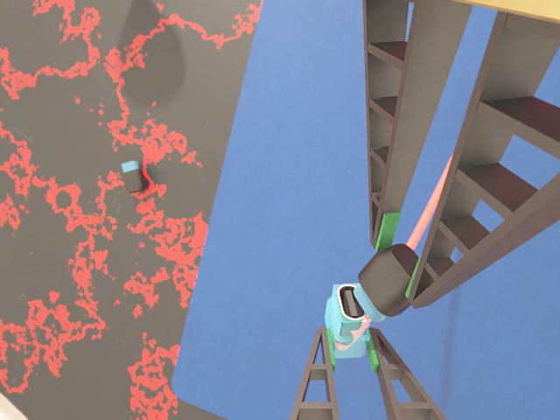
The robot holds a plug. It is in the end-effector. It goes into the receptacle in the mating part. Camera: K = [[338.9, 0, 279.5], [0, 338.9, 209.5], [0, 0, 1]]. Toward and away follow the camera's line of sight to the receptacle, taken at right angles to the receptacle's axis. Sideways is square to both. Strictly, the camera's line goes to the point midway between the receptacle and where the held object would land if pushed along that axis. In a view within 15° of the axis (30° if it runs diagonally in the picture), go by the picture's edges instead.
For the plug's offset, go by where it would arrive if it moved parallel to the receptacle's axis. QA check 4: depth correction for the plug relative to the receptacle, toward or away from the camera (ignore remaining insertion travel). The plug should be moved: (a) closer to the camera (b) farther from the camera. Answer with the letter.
b
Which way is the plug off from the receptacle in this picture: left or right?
right
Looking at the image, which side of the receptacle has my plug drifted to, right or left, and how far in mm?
Right, 5.9 mm
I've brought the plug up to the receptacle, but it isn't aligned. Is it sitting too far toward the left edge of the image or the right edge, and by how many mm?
The right edge, 5.9 mm
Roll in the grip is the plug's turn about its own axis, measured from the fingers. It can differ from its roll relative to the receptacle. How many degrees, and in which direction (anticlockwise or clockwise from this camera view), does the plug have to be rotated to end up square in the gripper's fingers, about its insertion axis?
15°, clockwise
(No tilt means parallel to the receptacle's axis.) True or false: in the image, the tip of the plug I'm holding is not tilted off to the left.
False
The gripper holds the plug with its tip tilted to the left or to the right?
The tip is tilted to the left.
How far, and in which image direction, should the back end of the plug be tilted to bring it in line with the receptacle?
19° to the left
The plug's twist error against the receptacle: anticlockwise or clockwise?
The twist error is anticlockwise.
